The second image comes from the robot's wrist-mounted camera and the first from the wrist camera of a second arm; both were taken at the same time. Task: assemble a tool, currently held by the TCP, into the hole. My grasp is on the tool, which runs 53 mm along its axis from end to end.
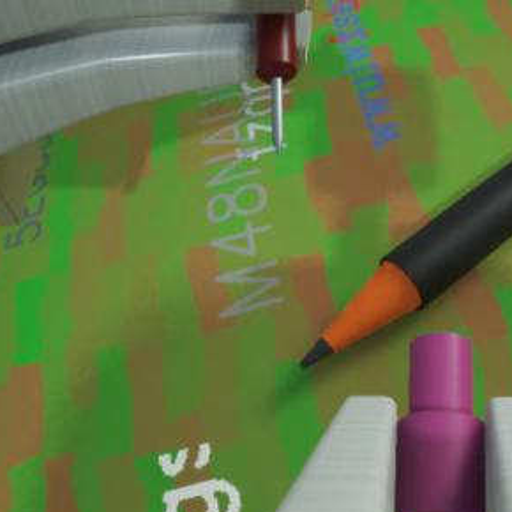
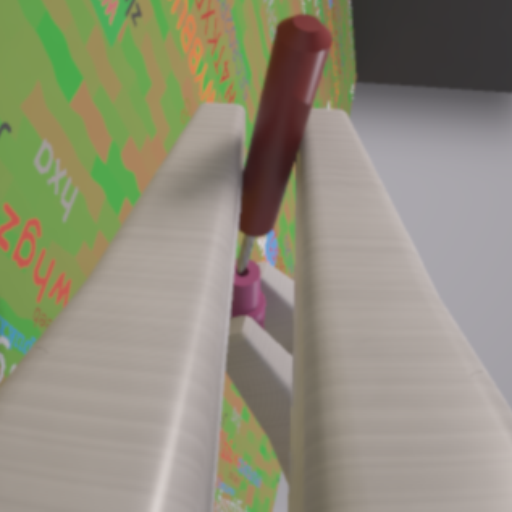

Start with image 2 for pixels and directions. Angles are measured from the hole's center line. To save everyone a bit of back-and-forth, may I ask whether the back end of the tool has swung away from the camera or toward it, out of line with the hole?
Toward
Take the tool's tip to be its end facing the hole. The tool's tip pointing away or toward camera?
away
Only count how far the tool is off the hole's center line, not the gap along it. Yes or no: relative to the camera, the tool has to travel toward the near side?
No
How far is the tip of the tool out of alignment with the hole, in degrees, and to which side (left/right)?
8 degrees, left
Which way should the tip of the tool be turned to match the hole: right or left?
Right
